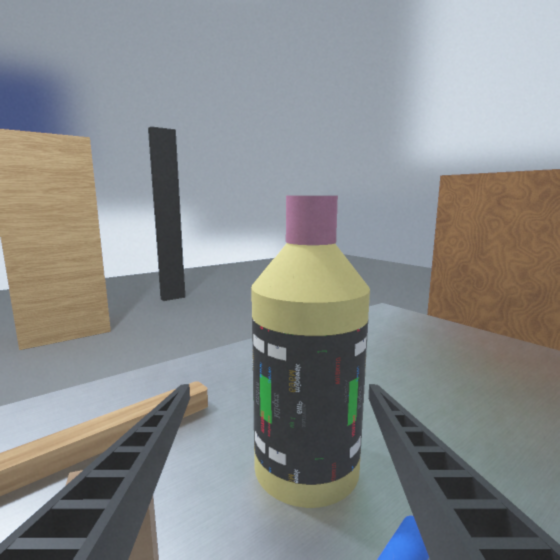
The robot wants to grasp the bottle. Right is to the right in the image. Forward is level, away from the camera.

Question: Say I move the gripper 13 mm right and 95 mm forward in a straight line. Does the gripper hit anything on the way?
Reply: Yes.
